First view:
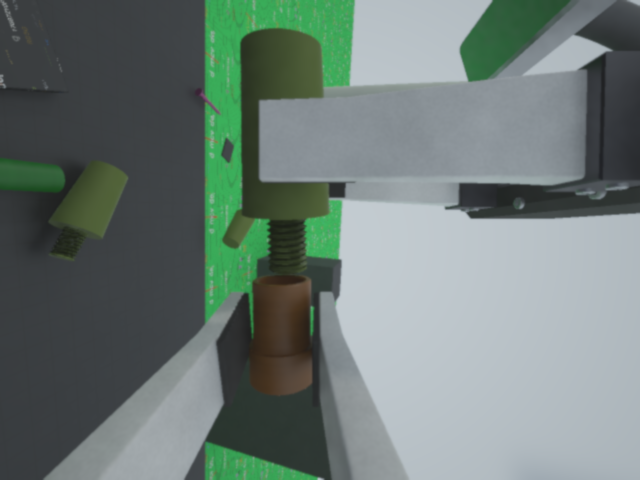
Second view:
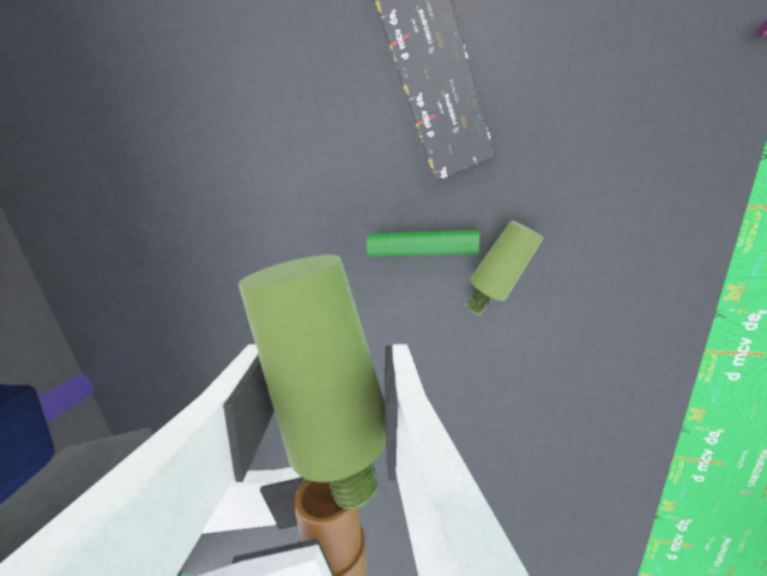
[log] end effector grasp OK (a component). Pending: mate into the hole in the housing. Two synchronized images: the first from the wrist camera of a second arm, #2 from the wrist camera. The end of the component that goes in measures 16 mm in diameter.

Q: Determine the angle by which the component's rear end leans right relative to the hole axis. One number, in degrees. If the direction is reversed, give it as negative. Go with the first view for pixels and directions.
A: -1
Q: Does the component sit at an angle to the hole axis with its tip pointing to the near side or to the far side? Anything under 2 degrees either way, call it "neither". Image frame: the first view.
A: far side
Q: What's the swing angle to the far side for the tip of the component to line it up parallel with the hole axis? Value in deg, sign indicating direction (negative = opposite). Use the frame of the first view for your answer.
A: -10
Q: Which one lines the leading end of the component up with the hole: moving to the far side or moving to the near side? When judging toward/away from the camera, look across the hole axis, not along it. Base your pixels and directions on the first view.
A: near side
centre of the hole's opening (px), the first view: [281, 279]
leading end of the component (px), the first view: [288, 268]
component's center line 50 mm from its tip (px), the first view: [284, 139]
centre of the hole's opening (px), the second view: [326, 492]
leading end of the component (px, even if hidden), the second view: [355, 488]
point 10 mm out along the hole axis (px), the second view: [323, 470]
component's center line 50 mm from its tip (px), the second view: [318, 362]
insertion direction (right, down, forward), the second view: [0.03, 0.95, 0.30]
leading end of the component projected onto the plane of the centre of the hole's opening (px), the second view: [356, 494]
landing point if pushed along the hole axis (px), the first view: [288, 274]
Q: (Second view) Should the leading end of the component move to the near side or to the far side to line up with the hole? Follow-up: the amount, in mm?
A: far side, 2.9 mm
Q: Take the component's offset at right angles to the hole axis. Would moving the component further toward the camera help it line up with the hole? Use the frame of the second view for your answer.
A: No
